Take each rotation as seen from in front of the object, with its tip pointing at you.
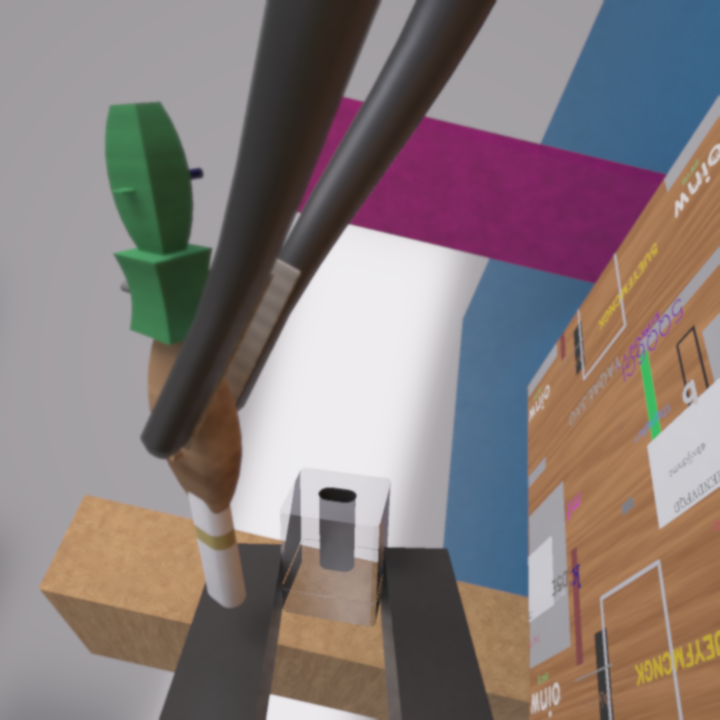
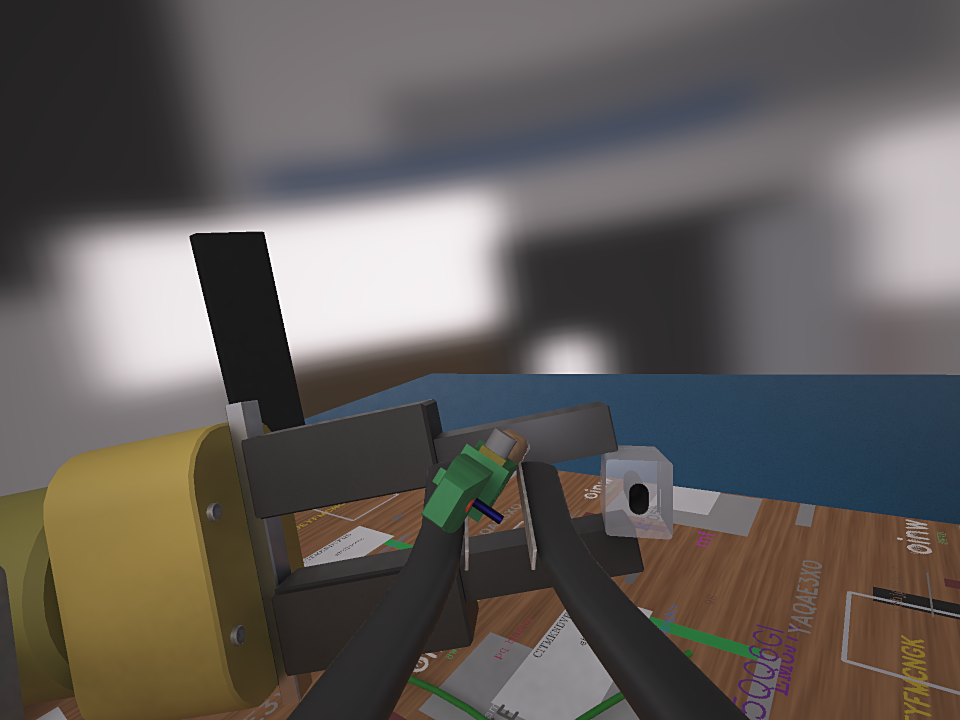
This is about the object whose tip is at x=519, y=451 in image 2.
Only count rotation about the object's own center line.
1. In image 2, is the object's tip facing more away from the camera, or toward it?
Away
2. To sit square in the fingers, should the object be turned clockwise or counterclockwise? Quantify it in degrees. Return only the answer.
Clockwise, 31°
